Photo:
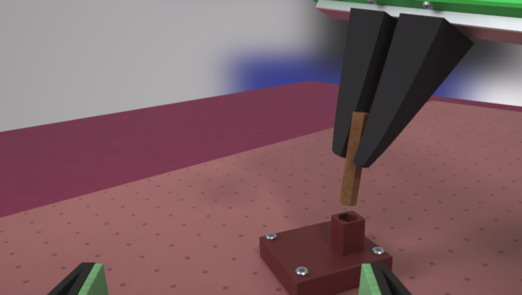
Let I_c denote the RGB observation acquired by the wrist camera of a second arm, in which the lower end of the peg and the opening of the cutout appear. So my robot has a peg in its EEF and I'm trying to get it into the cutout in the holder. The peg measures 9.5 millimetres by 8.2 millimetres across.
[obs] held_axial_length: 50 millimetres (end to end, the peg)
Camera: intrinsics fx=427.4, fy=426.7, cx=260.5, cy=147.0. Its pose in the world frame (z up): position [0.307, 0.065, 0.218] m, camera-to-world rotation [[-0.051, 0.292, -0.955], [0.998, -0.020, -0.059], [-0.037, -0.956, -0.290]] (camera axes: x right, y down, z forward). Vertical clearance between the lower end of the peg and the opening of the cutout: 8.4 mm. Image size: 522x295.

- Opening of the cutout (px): (348, 217)
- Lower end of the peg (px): (347, 203)
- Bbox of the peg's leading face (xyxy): [340, 200, 354, 206]
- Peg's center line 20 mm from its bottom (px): (353, 168)
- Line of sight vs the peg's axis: 72°
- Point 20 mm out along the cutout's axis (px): (348, 183)
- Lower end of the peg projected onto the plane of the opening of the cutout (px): (347, 217)
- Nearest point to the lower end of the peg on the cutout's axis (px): (348, 203)
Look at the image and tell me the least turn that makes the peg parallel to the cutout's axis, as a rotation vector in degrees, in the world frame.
[8, 5, 0]
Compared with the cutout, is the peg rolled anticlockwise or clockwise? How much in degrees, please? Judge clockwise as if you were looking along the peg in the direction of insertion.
10° anticlockwise
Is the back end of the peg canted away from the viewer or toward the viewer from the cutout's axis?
Away
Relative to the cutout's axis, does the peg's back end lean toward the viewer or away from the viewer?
Away
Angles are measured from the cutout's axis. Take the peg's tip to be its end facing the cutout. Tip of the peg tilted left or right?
Left
